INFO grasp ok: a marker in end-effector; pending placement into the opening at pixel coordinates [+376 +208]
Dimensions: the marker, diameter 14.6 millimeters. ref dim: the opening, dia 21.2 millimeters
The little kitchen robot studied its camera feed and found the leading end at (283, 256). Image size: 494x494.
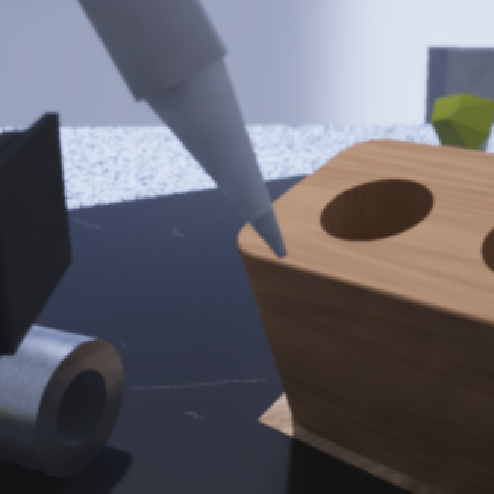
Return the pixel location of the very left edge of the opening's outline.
(319, 223)
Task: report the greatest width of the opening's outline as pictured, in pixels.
116
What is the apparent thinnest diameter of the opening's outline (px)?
58
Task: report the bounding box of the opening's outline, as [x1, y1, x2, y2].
[319, 179, 434, 241]
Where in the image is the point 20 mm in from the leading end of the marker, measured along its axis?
(217, 137)
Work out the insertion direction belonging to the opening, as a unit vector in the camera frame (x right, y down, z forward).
[0.22, 0.89, 0.40]
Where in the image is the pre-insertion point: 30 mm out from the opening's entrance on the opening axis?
(340, 55)
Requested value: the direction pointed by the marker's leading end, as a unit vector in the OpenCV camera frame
[0.46, 0.87, 0.19]
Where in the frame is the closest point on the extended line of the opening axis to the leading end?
(363, 153)
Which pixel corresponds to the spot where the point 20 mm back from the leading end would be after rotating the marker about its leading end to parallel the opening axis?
(247, 135)
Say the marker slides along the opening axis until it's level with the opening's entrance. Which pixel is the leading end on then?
(301, 318)
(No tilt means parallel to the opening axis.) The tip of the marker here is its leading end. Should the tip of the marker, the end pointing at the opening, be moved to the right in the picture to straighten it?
No
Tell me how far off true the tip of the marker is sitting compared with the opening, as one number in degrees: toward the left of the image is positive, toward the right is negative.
-13°
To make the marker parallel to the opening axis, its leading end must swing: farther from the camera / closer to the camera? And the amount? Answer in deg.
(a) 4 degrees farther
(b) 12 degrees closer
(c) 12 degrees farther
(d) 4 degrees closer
c
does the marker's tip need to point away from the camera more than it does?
yes
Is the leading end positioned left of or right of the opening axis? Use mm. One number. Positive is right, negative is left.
-16.5
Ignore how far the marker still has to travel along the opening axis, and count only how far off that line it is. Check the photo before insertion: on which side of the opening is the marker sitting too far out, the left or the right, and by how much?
The left, 16.5 mm
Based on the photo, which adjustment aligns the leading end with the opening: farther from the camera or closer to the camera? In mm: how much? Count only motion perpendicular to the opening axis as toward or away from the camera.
26.4 mm farther
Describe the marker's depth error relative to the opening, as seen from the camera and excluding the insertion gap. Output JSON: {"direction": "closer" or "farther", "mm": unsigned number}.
{"direction": "closer", "mm": 26.4}
